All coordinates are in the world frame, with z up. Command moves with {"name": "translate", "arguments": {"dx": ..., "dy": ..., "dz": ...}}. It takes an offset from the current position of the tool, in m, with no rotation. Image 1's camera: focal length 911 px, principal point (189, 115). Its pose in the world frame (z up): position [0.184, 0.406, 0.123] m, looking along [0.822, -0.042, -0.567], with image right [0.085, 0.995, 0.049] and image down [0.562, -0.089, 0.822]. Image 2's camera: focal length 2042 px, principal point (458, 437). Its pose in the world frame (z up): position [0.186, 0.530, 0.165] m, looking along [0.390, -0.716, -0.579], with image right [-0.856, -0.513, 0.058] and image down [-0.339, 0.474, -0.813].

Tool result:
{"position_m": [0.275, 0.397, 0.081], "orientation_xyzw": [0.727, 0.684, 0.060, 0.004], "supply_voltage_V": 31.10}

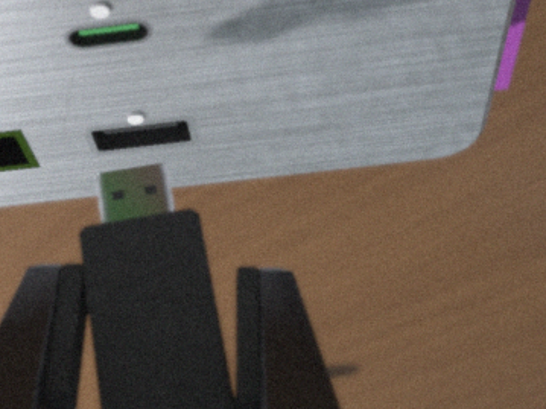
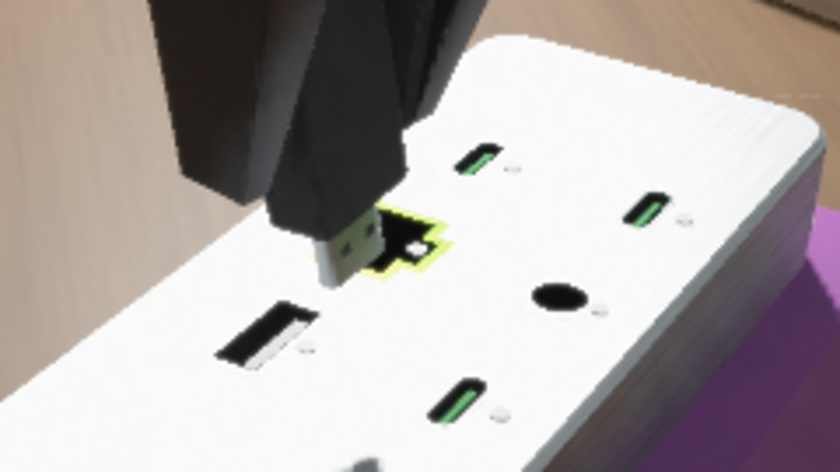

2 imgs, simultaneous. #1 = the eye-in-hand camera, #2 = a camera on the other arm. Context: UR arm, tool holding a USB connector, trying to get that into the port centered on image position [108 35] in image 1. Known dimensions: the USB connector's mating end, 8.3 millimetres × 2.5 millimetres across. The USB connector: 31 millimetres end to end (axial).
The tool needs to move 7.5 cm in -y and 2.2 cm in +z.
{"name": "translate", "arguments": {"dx": 0.000, "dy": -0.075, "dz": 0.022}}

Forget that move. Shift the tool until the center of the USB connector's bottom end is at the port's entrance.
{"name": "translate", "arguments": {"dx": -0.011, "dy": -0.001, "dz": -0.011}}
